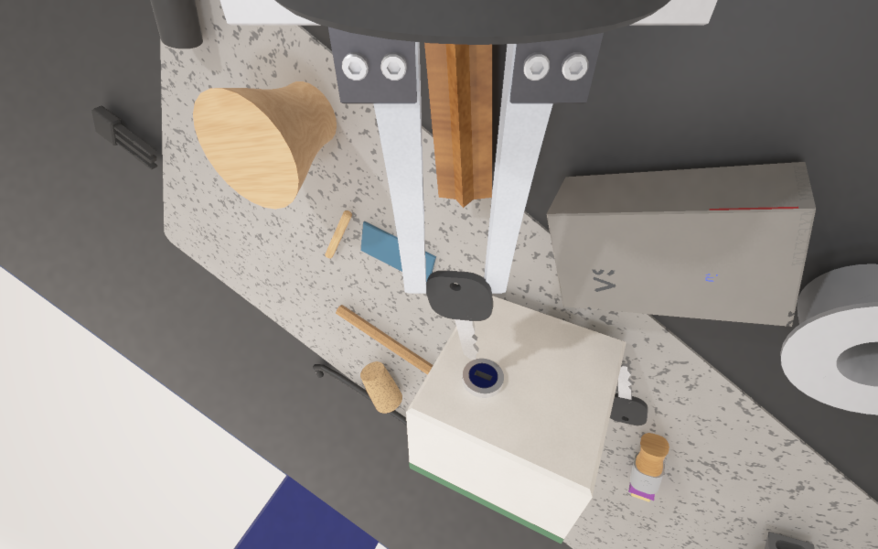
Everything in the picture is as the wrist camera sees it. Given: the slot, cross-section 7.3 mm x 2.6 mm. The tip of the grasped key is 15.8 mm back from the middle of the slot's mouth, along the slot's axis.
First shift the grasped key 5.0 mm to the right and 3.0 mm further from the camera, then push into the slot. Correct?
Not yet. Tilt the grasped key's rear end 11.0 degrees to the right and 3.8 degrees further from the camera, pivoting on its tip. Roll it 10.4 degrees clockwise, as seen from its rear end. Then make that move, and slide it straight in.
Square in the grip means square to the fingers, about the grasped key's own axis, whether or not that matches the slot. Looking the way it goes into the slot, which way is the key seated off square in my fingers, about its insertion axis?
Clockwise
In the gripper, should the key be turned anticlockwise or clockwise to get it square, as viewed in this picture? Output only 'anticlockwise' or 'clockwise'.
anticlockwise
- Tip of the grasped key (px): (473, 357)
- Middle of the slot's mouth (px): (483, 375)
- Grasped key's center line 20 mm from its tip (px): (466, 327)
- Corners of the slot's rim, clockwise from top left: (476, 369), (492, 376), (490, 381), (474, 374)
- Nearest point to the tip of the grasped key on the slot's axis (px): (486, 353)
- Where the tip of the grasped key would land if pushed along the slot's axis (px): (470, 379)
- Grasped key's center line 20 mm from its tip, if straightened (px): (477, 325)
